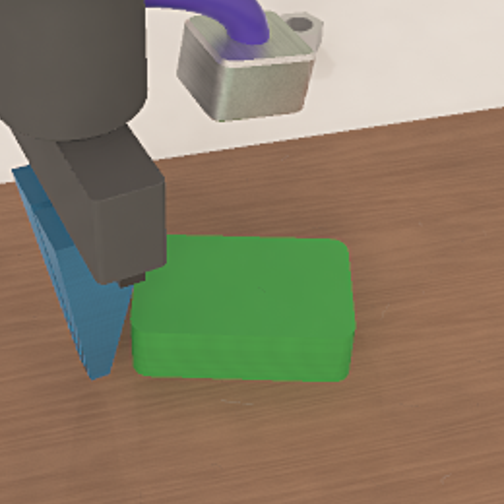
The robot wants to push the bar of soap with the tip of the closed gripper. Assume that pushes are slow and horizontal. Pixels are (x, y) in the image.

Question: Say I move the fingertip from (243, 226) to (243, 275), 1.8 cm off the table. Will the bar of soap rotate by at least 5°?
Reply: No
